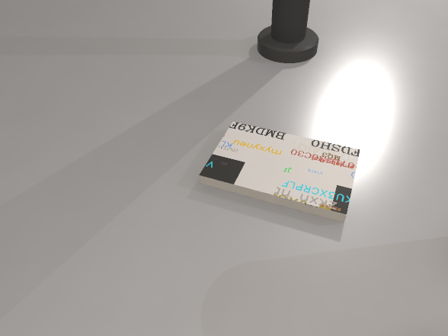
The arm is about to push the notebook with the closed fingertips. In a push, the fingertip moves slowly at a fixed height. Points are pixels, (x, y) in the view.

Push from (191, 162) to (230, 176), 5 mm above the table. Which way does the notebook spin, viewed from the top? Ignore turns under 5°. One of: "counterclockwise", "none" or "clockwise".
counterclockwise
